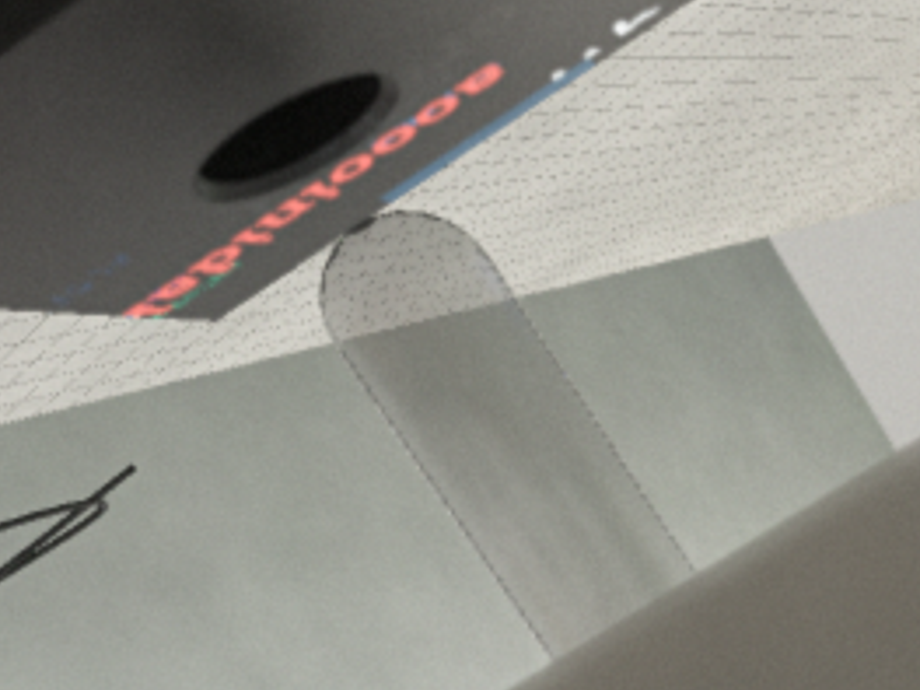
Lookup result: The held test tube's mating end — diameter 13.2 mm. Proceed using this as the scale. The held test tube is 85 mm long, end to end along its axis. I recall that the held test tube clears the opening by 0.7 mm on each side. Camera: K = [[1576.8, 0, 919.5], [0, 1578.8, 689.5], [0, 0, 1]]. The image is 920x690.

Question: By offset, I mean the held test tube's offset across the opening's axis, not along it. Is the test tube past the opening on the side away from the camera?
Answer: Yes
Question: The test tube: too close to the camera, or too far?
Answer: Too far
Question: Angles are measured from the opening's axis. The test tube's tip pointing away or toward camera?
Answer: toward
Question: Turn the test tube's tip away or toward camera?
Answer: away
